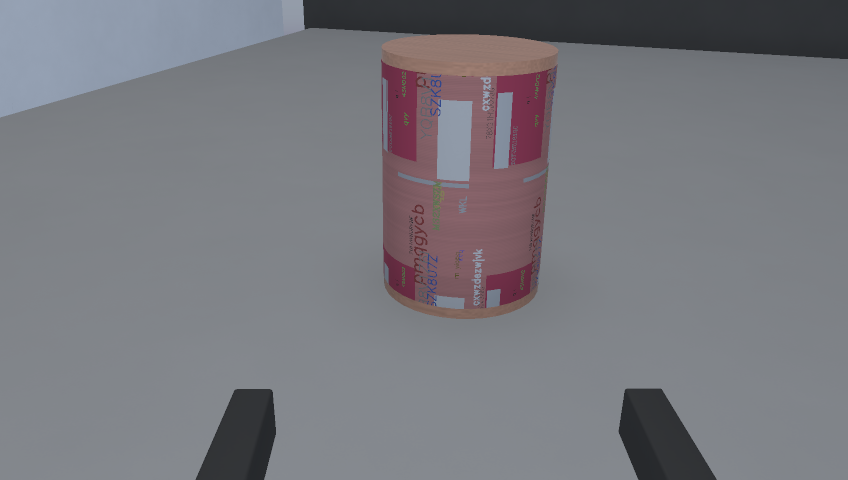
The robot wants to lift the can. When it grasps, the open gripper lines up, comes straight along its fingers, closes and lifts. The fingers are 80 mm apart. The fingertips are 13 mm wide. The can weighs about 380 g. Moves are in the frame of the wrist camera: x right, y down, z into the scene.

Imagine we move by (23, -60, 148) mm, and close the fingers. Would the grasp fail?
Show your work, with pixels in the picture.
Open fingertips: (398, 191) and (582, 192)
Their height above the table: 51 mm
Way in: a finger hits the can at (398, 209).
Answer: Yes

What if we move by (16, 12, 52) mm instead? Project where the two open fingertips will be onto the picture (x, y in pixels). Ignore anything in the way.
(362, 411) and (626, 410)

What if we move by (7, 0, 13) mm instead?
(313, 399) and (635, 399)
